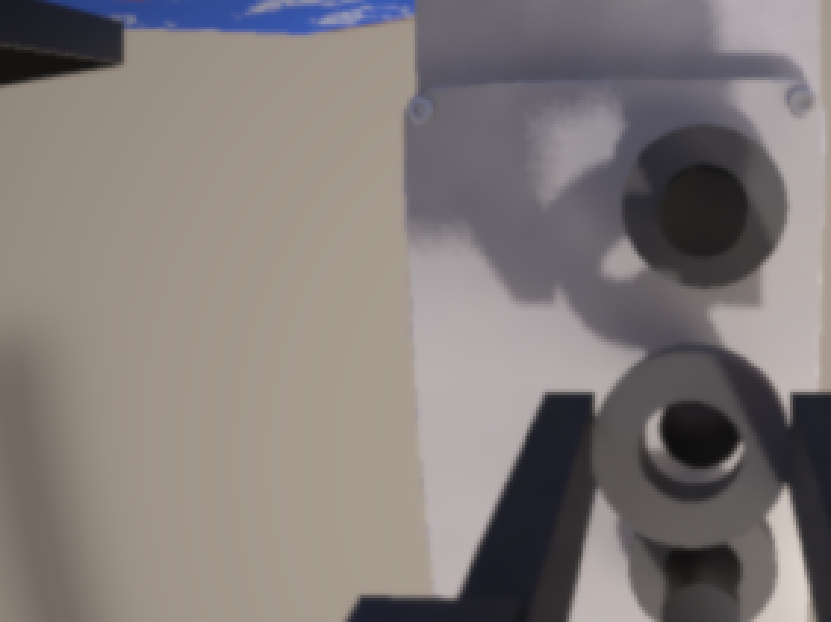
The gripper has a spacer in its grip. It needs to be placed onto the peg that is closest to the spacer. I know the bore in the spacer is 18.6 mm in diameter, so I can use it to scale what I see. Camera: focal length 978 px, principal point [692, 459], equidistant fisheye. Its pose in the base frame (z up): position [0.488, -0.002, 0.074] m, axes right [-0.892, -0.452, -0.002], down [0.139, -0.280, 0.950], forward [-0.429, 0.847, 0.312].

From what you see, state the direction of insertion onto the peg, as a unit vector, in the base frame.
[-0.48, 0.88, 0.00]

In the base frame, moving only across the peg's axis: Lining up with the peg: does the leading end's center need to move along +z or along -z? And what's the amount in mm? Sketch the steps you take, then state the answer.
Move right ≈ 1.1 mm, along [-0.87, -0.48, 0.08]
Move to the far side ≈ 1.3 mm, along [0.07, 0.04, 1.00]
z: 1.1 × 0.08 + 1.3 × 1.0 = 1.4 mm
Answer: 1.4 mm +z

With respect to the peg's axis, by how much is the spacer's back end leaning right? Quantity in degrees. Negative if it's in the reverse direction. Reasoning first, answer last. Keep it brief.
Leading end at [694, 436]
10 mm back along its center line: [691, 448]
If it were straight, that would be at [693, 452]
The difference has a component of 2.2 px left
At about 5.57 px/mm, that's 2.2 / 5.57 = 0.4 mm
Its back end leans asin(0.4 / 10) = 2° that way, so its leading end points right
Answer: -2

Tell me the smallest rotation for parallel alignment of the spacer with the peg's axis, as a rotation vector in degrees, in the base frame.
[-4, -2, -2]

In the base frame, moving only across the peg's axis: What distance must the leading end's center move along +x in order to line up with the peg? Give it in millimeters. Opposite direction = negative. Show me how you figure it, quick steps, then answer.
Move right ≈ 1.1 mm, along [-0.87, -0.48, 0.08]
Move to the far side ≈ 1.3 mm, along [0.07, 0.04, 1.00]
x: 1.1 × -0.87 + 1.3 × 0.07 = -0.9 mm
Answer: -0.9

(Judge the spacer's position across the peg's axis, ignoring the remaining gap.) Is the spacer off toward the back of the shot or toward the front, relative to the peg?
Toward the front

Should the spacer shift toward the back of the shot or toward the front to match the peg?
Toward the back

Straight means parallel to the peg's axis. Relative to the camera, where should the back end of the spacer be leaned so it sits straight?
Away from the camera

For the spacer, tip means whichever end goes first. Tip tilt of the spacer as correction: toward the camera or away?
As correction, the tip should be tilted 4° toward the camera.

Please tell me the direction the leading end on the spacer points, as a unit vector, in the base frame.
[-0.51, 0.86, 0.08]
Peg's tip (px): [701, 428]
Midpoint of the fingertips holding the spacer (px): [692, 439]
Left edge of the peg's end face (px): [658, 425]
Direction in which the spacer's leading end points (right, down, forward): [0.06, -0.24, 0.97]
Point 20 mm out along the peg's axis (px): [698, 460]
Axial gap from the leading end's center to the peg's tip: 10.0 mm
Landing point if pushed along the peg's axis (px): [696, 422]
